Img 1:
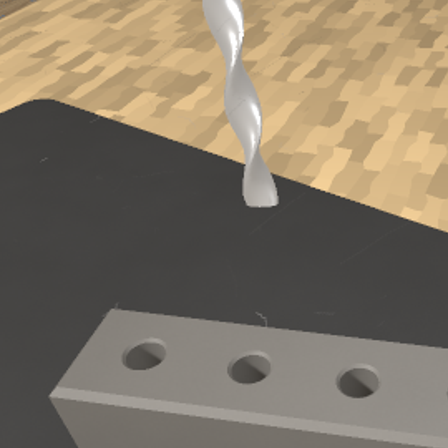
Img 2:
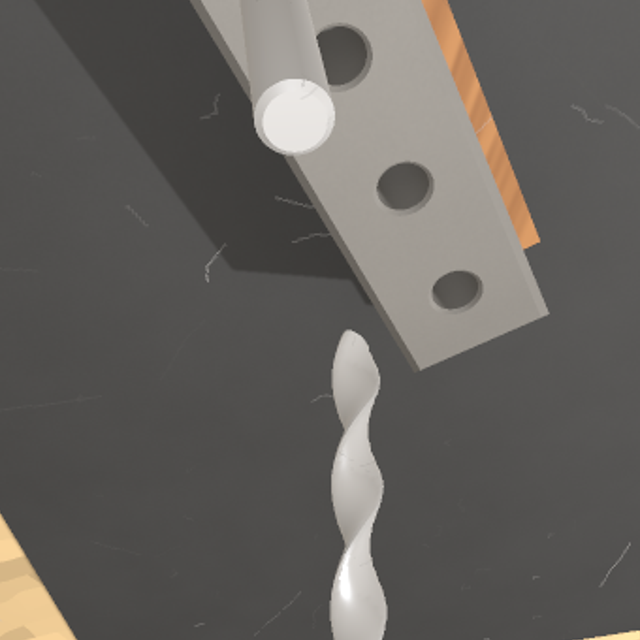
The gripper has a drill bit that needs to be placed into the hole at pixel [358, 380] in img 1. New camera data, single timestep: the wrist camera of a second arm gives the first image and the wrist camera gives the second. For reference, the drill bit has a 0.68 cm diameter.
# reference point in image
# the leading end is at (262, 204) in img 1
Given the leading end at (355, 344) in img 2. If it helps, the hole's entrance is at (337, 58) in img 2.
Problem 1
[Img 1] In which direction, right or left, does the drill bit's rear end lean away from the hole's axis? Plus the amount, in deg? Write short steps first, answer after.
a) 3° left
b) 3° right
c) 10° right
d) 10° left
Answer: Leading end at (262, 204)
30 mm back along its center line: (230, 47)
If it were straight, that would be at (237, 57)
The difference has a component of 8.0 px left
At about 5.76 px/mm, that's 8.0 / 5.76 = 1.4 mm
Its rear end leans asin(1.4 / 30) = 3° that way, so its leading end points right
Answer: a
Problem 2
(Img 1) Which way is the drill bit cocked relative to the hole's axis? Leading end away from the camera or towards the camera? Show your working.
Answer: If it were straight, the drill bit would be seen about 57° from end-on
It's seen about 70° from end-on
Its rear end leans 70 - 57 = 13° away from the camera, so its leading end points towards the camera
Answer: Towards
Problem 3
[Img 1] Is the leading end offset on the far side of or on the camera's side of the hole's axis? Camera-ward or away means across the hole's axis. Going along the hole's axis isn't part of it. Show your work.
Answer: Img 1: leading end at (262, 204), hole at (358, 380)
Img 2: leading end at (355, 344), hole at (337, 58)
Let g be the gap along the axis, d the offset away from img 1's camera, and s the offset to the right in img 1
s ≈ -16.3 mm
In img 1 it looks 37.5 mm out along the axis: 0.66 g + 0.75 d + 0.06 s = 37.5
In img 2 it looks -8.5 mm across the axis (right is positive): -0.87 d - 0.49 s = -8.5
Solving: g = 36.8 mm, d = 19.0 mm
Answer: Far side
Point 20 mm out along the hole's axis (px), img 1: (355, 317)
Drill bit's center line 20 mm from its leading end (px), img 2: (357, 464)
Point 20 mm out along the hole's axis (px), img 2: (355, 122)
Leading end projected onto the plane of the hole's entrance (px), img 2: (326, 203)
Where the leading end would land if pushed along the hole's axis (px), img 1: (283, 331)
